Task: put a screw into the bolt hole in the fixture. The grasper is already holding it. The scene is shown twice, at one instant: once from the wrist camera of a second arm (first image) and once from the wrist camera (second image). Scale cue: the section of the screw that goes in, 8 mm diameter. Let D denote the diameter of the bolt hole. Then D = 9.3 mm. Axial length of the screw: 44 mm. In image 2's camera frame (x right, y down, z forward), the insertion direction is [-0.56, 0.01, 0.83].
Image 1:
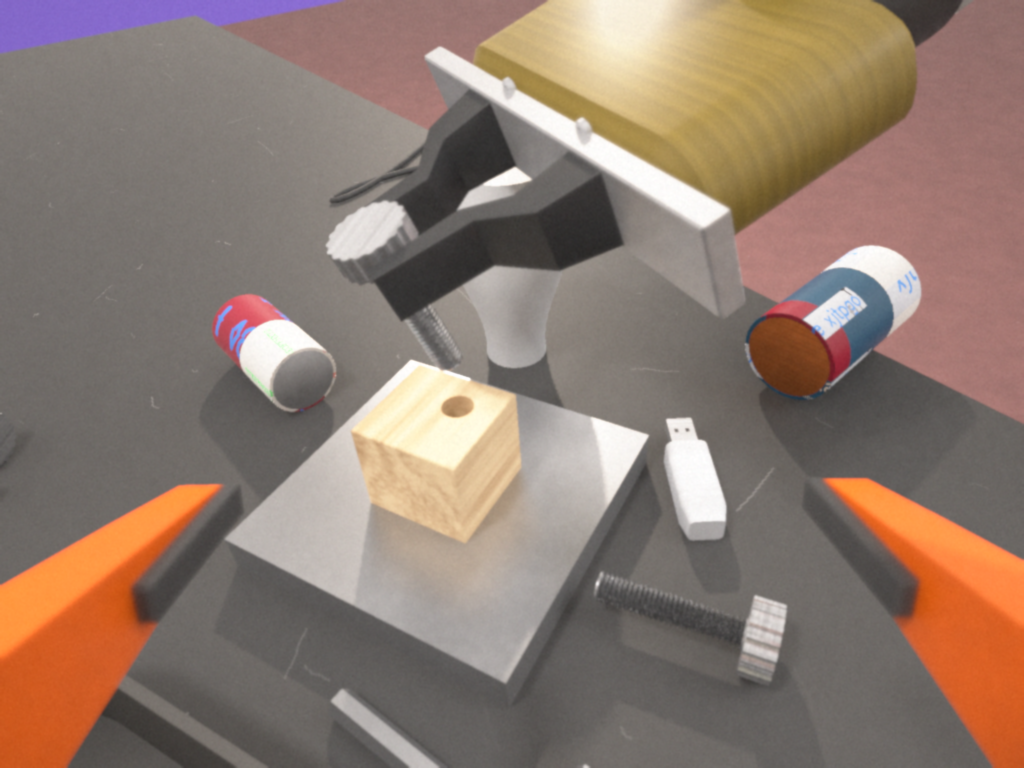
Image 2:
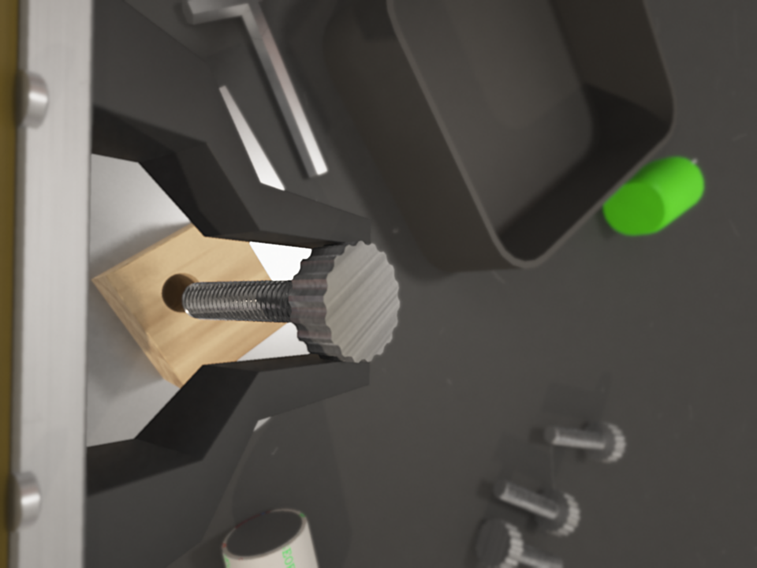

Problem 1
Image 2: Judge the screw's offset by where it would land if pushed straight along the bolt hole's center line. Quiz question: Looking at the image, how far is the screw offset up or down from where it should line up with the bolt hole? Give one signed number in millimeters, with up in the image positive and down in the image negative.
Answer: -1.7 mm
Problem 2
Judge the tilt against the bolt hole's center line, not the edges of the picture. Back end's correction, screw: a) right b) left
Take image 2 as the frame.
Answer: b
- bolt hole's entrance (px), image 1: (457, 406)
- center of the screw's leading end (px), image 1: (449, 360)
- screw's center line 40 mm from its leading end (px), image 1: (375, 245)
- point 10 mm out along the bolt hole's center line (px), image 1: (453, 378)
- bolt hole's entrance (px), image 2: (182, 292)
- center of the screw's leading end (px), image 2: (198, 300)
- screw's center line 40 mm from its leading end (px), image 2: (343, 301)
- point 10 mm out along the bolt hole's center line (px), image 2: (194, 292)
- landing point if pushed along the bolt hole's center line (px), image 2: (181, 300)
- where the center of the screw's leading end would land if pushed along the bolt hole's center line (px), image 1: (456, 402)
